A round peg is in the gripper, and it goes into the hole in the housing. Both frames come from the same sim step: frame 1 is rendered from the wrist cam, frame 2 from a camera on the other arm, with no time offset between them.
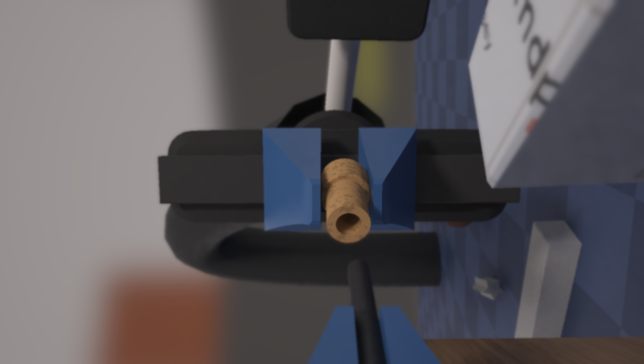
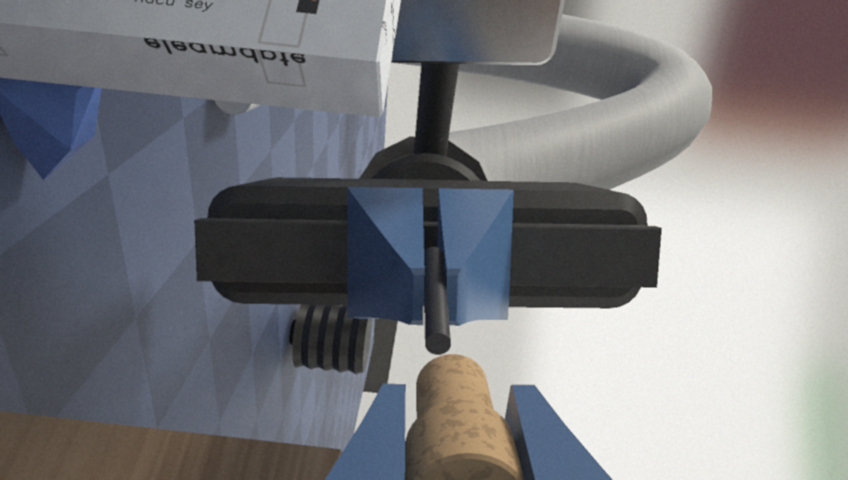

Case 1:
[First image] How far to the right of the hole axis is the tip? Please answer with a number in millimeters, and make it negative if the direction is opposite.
1.1
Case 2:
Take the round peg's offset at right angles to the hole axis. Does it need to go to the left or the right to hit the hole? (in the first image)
left
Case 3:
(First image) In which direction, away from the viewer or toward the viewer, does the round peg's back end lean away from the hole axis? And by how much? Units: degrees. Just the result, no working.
toward, 7 deg
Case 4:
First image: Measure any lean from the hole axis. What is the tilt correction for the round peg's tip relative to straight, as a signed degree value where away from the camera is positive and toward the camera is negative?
-7°
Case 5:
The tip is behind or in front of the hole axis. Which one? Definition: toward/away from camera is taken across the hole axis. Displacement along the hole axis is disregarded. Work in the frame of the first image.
behind
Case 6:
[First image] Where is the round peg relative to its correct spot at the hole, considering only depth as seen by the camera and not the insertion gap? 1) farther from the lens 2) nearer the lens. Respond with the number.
1
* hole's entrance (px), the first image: (348, 224)
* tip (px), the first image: (358, 268)
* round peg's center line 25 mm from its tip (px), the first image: (369, 352)
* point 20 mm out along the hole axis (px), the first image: (354, 278)
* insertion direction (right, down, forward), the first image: [0.00, -0.44, 0.90]
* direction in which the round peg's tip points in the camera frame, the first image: [0.01, -0.33, 0.95]
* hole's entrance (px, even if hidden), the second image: (451, 385)
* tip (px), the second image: (438, 344)
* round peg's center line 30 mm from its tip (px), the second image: (433, 263)
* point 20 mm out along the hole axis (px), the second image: (443, 324)
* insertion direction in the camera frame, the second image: [0.02, 0.31, -0.95]
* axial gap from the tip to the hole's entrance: 15.3 mm
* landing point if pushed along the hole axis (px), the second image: (442, 393)
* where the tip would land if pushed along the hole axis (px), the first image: (353, 229)
